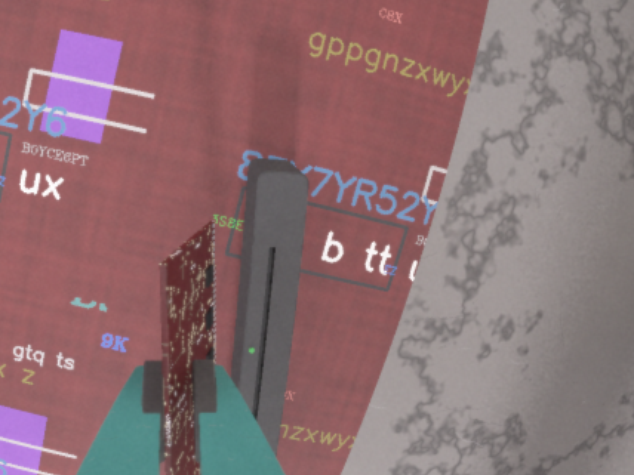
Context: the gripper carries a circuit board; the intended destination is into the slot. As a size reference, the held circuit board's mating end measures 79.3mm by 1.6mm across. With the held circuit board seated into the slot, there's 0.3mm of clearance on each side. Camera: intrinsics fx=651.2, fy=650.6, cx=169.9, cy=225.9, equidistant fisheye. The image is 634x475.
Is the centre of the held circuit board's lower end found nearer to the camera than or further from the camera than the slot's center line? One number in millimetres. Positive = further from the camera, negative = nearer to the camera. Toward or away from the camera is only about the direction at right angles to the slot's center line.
-16.0
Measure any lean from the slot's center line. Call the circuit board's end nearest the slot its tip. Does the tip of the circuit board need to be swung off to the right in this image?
No.
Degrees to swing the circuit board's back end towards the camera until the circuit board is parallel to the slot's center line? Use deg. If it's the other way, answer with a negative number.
-6.7
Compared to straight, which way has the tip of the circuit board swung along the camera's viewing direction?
Away from the camera
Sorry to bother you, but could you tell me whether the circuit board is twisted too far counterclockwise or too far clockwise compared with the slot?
Counterclockwise
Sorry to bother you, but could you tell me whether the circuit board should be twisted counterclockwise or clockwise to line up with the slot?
Clockwise
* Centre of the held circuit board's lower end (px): (213, 334)
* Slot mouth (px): (262, 350)
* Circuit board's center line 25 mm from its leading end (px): (199, 360)
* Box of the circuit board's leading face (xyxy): [210, 225, 215, 432]
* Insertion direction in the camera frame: [0.02, -0.23, 0.97]
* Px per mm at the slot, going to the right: 2.7
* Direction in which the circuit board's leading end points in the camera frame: [0.23, -0.16, 0.96]
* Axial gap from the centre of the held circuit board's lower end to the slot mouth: 13.9 mm
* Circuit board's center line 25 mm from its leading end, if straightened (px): (216, 366)
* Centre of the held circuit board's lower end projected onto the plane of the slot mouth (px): (211, 319)
